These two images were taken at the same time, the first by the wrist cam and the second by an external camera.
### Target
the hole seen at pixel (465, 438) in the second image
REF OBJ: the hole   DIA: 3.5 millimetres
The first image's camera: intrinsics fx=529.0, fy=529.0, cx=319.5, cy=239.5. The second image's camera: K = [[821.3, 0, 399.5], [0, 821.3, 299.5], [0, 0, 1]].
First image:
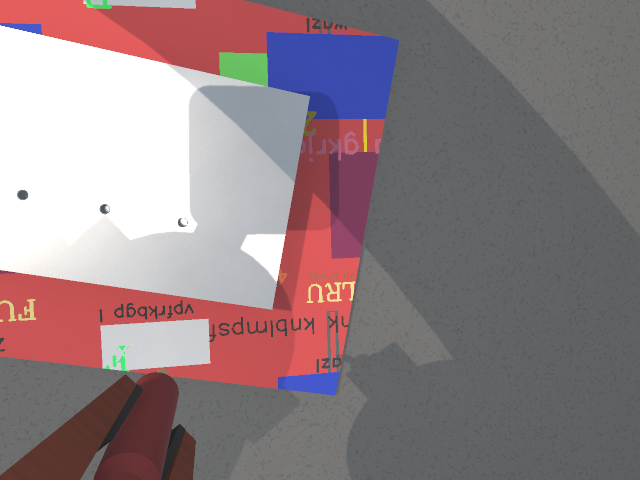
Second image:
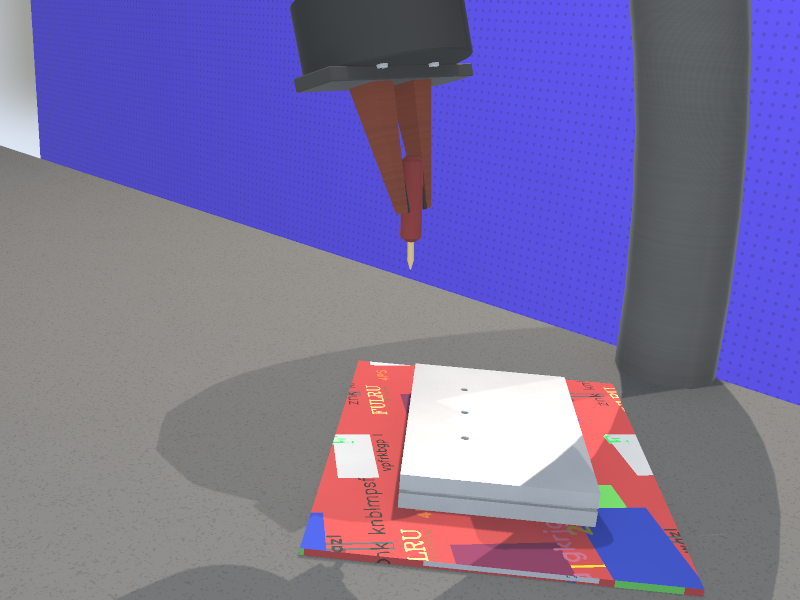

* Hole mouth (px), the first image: (182, 222)
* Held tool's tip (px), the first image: (163, 368)
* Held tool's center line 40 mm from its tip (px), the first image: (137, 449)
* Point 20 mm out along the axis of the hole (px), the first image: (178, 223)
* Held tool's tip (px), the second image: (410, 269)
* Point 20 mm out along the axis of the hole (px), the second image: (468, 401)
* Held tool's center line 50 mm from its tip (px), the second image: (412, 161)
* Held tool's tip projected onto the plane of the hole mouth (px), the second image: (397, 437)
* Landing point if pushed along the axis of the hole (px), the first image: (185, 306)
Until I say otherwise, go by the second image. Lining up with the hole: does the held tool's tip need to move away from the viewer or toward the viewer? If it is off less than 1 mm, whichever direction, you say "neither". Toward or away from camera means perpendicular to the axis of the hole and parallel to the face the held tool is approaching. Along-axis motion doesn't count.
Away
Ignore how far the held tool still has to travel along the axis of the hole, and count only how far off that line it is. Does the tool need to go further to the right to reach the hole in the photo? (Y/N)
Y
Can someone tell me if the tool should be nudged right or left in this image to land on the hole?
It should be nudged right.
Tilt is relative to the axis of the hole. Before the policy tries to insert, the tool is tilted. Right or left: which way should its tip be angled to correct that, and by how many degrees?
Left, 3 degrees
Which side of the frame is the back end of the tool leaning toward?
Left
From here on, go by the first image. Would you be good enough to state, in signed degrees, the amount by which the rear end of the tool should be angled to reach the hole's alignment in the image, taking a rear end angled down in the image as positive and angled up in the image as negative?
-3°
